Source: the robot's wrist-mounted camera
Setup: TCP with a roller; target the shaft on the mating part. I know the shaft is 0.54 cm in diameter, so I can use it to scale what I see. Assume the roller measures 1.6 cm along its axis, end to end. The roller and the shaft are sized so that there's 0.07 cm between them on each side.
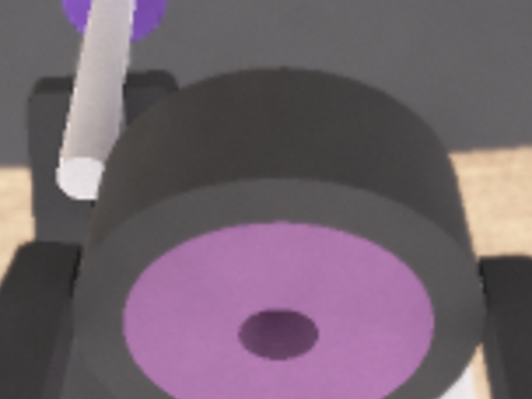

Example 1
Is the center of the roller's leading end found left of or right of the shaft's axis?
Right
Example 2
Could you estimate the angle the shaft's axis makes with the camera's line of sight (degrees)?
40
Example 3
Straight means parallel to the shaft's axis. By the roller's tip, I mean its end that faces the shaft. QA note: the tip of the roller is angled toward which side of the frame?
Right
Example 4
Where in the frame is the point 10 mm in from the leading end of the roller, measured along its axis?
(278, 286)
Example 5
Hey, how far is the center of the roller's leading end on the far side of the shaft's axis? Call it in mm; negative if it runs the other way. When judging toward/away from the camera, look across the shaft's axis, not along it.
2
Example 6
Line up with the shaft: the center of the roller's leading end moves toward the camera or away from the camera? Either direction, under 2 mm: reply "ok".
Toward
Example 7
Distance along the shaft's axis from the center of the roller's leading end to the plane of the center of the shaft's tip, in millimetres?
1 mm
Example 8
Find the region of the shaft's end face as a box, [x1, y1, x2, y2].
[57, 157, 112, 200]
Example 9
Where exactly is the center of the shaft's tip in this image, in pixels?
(84, 179)
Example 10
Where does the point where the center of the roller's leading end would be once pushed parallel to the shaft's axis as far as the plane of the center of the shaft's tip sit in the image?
(278, 204)
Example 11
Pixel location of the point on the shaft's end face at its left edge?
(57, 177)
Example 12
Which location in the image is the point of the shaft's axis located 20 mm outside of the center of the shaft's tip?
(62, 333)
